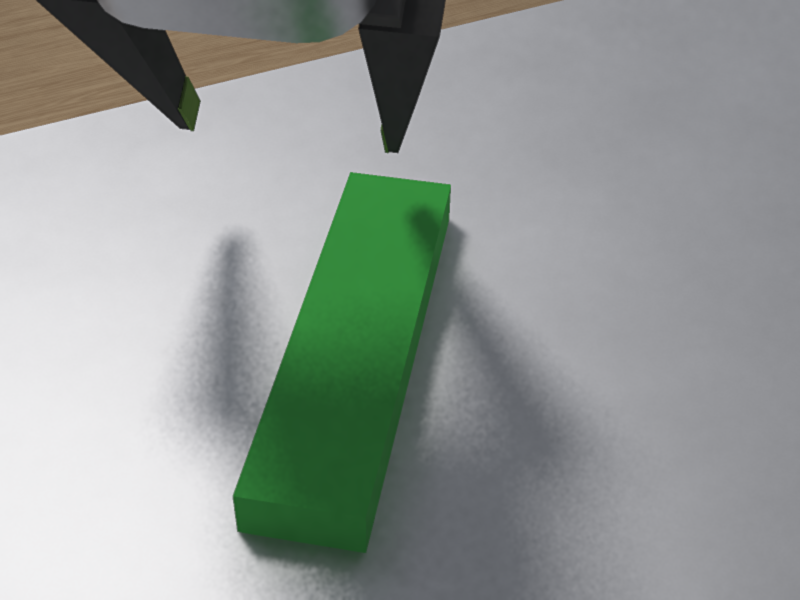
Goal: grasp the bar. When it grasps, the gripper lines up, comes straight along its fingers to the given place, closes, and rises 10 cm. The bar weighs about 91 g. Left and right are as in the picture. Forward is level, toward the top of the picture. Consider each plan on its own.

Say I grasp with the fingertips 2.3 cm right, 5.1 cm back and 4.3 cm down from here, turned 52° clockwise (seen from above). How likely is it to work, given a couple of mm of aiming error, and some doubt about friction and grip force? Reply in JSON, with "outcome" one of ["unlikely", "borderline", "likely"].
{"outcome": "unlikely"}

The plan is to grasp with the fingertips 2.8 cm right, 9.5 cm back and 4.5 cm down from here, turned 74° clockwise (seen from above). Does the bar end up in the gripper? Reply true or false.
false

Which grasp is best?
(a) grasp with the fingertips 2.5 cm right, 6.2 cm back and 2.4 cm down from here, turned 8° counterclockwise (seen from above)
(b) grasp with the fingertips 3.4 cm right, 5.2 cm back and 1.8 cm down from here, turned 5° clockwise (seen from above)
(a)
